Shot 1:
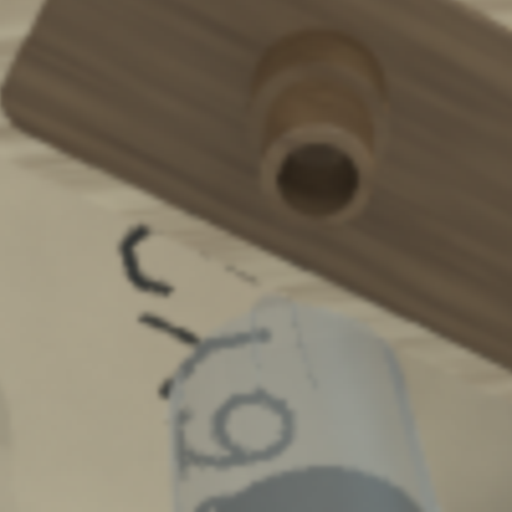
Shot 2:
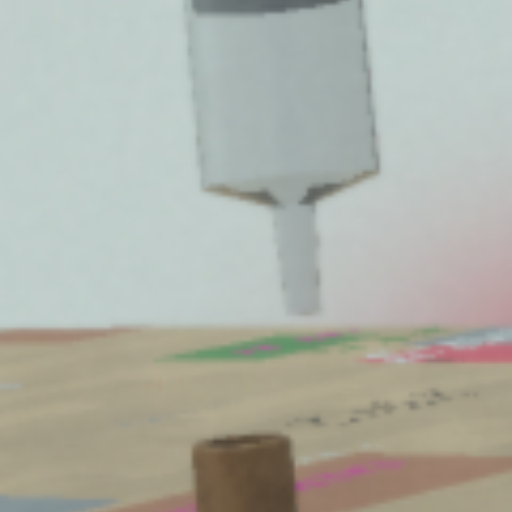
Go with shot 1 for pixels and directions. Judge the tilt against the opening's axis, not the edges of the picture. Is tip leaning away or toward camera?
toward

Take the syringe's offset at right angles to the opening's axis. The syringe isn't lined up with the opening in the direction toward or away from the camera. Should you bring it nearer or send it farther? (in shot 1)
Nearer

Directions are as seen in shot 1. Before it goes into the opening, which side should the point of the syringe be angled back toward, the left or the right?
It should be angled back toward the right.

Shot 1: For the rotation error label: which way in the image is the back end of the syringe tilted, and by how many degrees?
Right, 7°

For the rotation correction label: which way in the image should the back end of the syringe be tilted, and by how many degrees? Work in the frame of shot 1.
Left, 7°

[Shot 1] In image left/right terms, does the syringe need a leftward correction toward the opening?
No

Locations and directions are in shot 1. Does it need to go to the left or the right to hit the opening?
right
